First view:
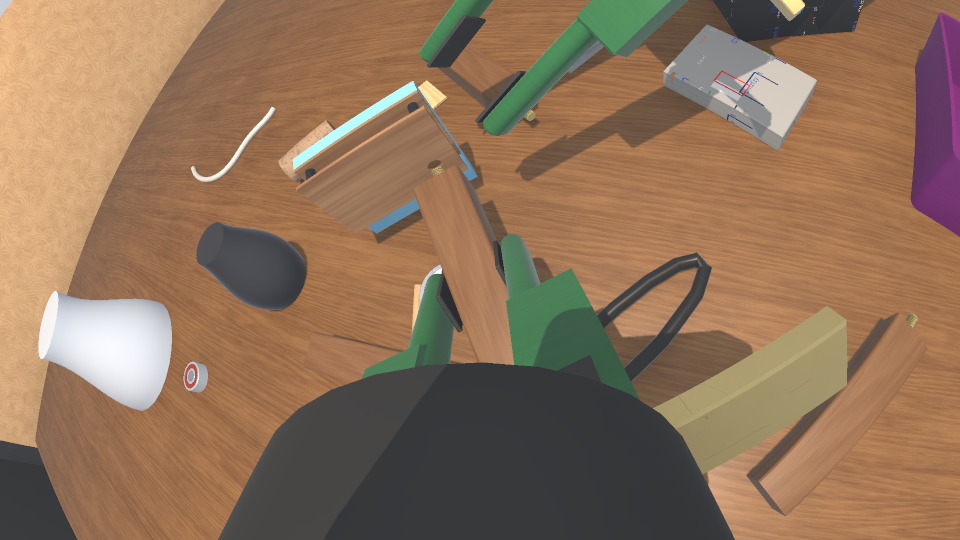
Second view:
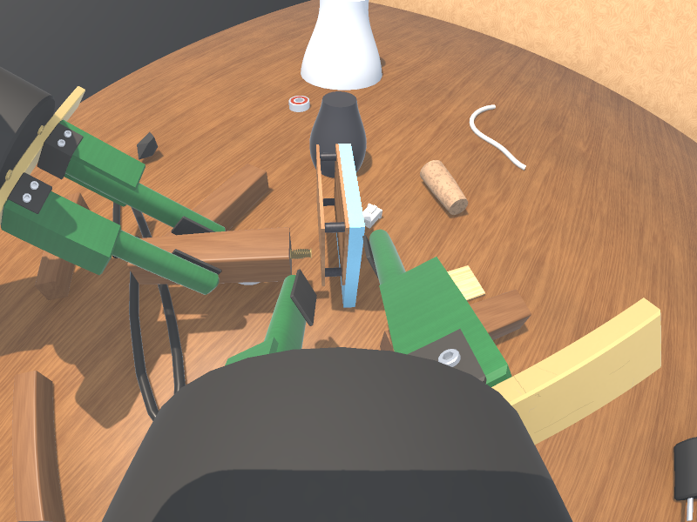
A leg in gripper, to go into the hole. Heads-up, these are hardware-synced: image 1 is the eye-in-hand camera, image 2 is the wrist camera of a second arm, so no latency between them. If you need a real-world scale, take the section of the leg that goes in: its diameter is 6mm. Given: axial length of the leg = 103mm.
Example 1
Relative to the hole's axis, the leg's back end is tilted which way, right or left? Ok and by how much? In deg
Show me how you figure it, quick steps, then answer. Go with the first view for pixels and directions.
Tip at [437, 171]
50 mm back along its center line: [472, 259]
If it were straight, that would be at [472, 259]
The difference has a component of 0.2 px left
At about 2.5 px/mm, that's 0.2 / 2.5 = 0.1 mm
Its back end leans asin(0.1 / 50) = 0° that way
Answer: 0°
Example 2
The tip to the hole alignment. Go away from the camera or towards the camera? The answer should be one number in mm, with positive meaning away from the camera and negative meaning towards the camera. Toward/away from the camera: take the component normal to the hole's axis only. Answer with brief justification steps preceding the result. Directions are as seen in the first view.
The first view: tip at [437, 171], hole at [434, 165]
The second view: tip at [311, 253], hole at [320, 253]
Let g be the gap along the axis, d the offset away from the first view's camera, and s the offset to the right in the first view
s ≈ 0.1 mm
In the first view it looks 2.9 mm out along the axis: 0.75 g + 0.67 d = 2.9
In the second view it looks 5.0 mm out along the axis: 1.0 g + 0.02 d - 0.01 s = 5.0
Solving: g = 5.0 mm, d = -1.3 mm
Answer: 1.3
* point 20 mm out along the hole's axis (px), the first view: [447, 196]
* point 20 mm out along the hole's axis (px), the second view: [284, 255]
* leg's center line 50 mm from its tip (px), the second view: [222, 257]
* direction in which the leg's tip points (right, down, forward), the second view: [1.00, -0.04, 0.07]
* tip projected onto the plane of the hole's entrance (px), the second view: [320, 253]
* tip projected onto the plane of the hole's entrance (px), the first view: [434, 164]
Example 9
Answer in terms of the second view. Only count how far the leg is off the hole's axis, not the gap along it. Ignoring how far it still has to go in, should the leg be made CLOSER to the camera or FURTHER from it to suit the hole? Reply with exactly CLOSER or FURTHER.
FURTHER
